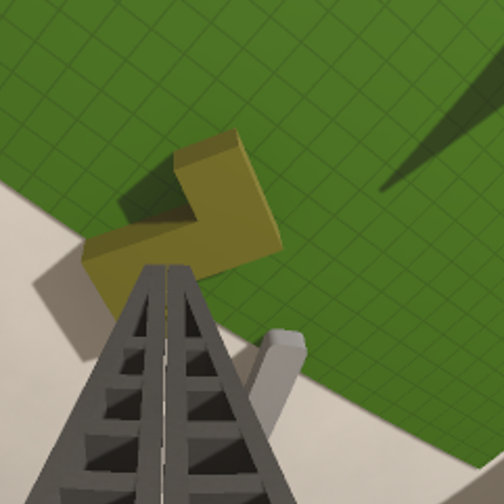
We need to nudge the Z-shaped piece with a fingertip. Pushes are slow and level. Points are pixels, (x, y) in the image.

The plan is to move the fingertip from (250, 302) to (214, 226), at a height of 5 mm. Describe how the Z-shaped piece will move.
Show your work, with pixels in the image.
In the image, it goes mostly up.
The center of mass is at (181, 245). Projected to the push's height, it's at (181, 240).
The push's line passes right of the center of mass.
Pushing up, right of the center of mass, turns it counterclockwise.
Answer: It slides, and turns counterclockwise by about 25° (seen from above).
